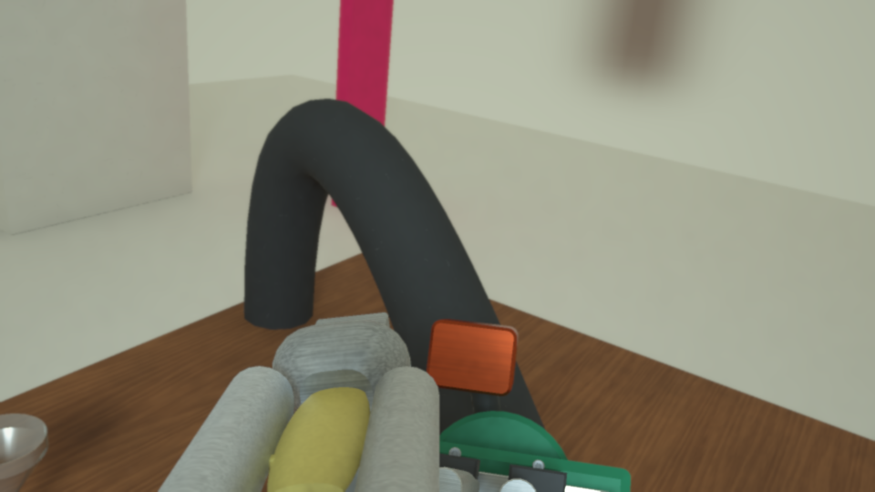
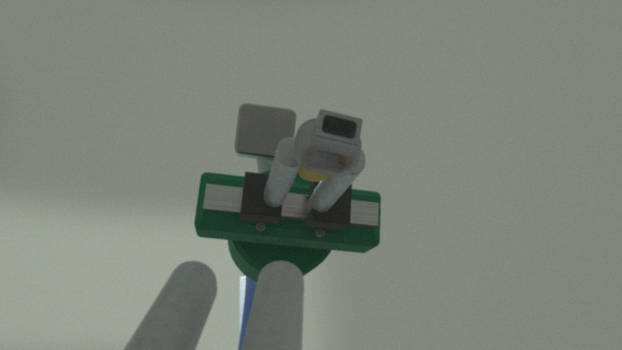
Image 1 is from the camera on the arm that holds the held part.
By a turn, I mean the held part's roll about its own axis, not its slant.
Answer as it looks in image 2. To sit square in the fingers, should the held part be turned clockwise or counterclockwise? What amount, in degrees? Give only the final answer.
6 degrees counterclockwise
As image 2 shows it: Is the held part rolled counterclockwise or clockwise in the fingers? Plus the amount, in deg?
6 degrees clockwise
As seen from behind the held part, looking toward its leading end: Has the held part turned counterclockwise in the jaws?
yes
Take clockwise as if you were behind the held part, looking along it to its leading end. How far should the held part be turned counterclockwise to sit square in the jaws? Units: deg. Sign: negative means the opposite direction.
-6
